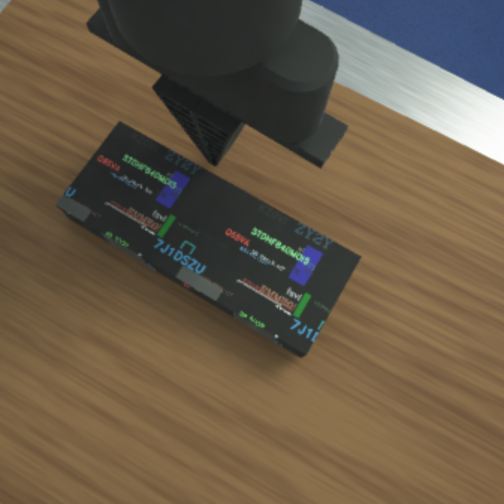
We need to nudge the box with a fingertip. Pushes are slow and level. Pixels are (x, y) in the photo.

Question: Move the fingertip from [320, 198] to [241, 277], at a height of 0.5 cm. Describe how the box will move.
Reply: It slides, and turns clockwise by about 30° (seen from above).
